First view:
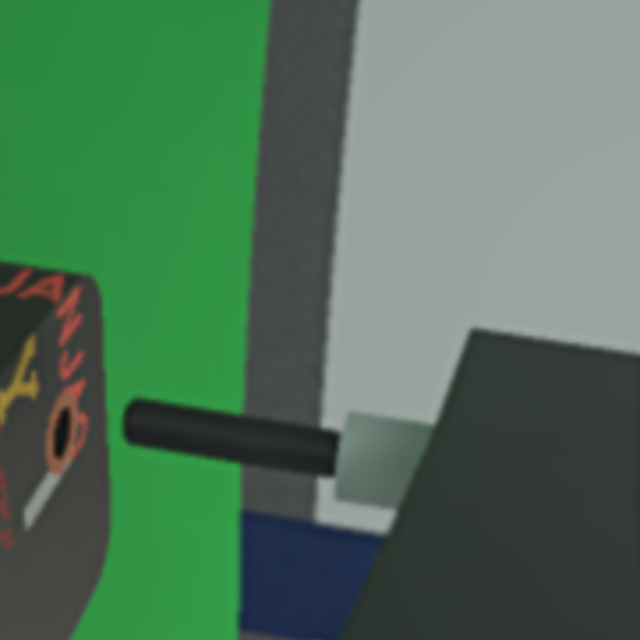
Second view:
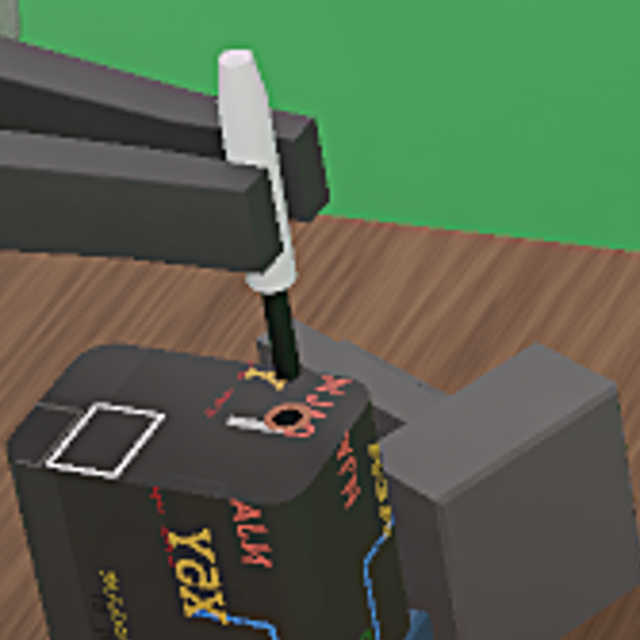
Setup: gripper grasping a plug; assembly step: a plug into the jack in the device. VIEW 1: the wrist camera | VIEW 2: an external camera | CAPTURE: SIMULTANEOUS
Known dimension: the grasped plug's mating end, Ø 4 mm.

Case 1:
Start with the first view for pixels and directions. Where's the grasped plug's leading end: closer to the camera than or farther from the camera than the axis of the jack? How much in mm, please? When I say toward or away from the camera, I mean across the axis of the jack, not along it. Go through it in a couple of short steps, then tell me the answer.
The first view: leading end at [126, 419], jack at [61, 432]
The second view: leading end at [288, 376], jack at [287, 417]
Let g be the gap along the axis, d the offset away from the first view's camera, and s the offset downward in the first view
s ≈ -2.0 mm
In the first view it looks 5.0 mm out along the axis: 0.94 g + 0.34 d = 5.0
In the second view it looks 6.0 mm out along the axis: 0.82 g - 0.53 d - 0.21 s = 6.0
Solving: g = 5.9 mm, d = -1.5 mm
=> Closer, 1.5 mm
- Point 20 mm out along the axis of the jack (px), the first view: [293, 474]
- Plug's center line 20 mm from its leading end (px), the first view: [367, 459]
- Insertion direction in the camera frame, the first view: [-0.99, -0.15, -0.07]
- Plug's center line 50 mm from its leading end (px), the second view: [241, 95]
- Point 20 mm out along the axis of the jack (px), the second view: [266, 306]
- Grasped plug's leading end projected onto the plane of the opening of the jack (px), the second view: [294, 408]
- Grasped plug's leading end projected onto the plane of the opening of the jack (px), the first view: [60, 407]
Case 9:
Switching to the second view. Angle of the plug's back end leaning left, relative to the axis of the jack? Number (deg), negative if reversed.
-1
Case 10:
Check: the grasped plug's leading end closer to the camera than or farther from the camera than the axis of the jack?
Farther
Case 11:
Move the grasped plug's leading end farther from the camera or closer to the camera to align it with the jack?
Closer
